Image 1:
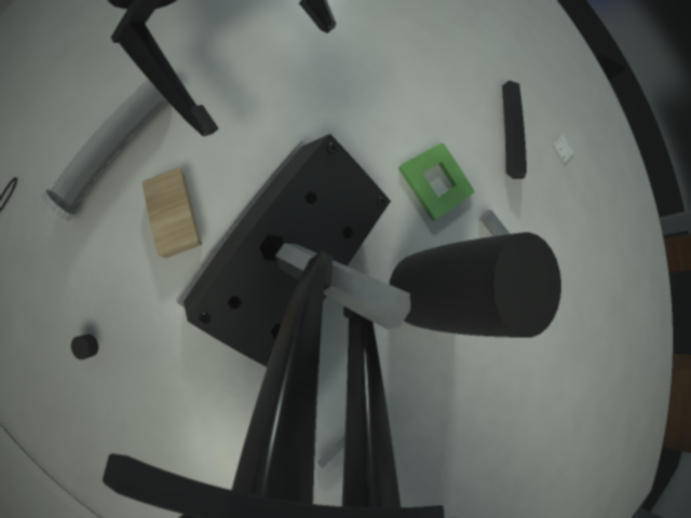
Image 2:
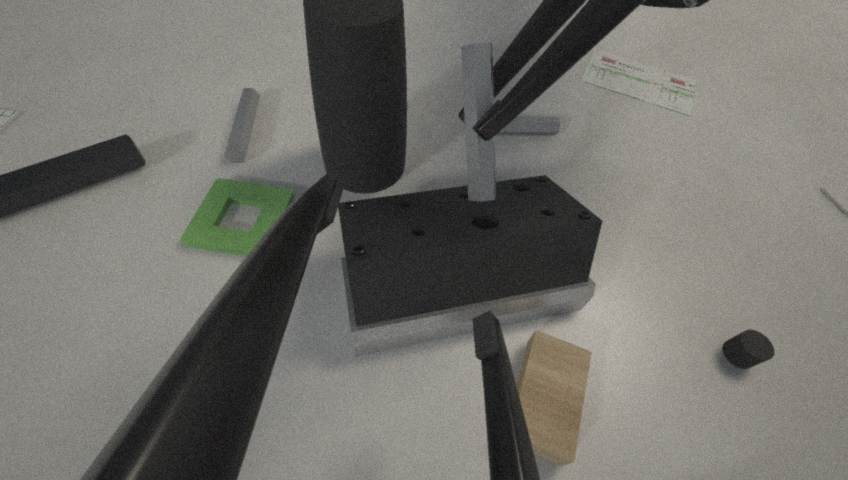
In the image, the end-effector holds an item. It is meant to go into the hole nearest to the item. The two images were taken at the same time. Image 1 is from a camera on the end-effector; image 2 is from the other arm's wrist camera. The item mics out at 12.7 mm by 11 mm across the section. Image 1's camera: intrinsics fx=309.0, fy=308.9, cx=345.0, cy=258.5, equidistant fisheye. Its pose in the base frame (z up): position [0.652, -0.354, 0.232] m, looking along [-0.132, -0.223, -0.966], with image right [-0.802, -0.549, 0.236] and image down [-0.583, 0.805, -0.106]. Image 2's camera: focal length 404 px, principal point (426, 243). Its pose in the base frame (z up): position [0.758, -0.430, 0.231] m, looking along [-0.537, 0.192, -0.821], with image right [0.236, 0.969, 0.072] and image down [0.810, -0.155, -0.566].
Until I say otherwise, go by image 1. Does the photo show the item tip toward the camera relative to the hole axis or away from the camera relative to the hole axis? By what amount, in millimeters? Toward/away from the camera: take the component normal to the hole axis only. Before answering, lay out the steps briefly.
Image 1: tip at (288, 256), hole at (273, 248)
Image 2: tip at (482, 198), hole at (485, 222)
Let g be the gap along the axis, d the offset away from image 1's camera, and s the offset downward in image 1
s ≈ 1.3 mm
In image 1 it looks 7.2 mm out along the axis: 0.34 g + 0.94 d - 0.01 s = 7.2
In image 2 it looks 10.2 mm out along the axis: 0.87 g + 0.37 d + 0.34 s = 10.2
Solving: g = 9.4 mm, d = 4.3 mm
Answer: 4.3 mm away
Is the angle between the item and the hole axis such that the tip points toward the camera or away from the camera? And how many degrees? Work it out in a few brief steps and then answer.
Tip at (288, 256)
50 mm back along its center line: (374, 299)
If it were straight, that would be at (352, 277)
The difference has a component of 31.0 px away from the camera
At about 2.62 px/mm, that's 31.0 / 2.62 = 11.8 mm
Its tail end leans asin(11.8 / 50) = 14° that way, so its tip points toward the camera
Answer: 14° toward
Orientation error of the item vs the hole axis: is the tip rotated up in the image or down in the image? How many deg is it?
5° up
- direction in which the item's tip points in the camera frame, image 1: [-0.67, -0.28, 0.69]
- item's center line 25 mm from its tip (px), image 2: (480, 138)
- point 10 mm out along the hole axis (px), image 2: (486, 201)
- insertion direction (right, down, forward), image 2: [0.03, 0.84, 0.55]
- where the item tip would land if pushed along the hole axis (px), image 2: (481, 217)
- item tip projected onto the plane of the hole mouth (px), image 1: (280, 253)
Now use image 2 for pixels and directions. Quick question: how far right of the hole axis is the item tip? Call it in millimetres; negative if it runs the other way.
-1.9
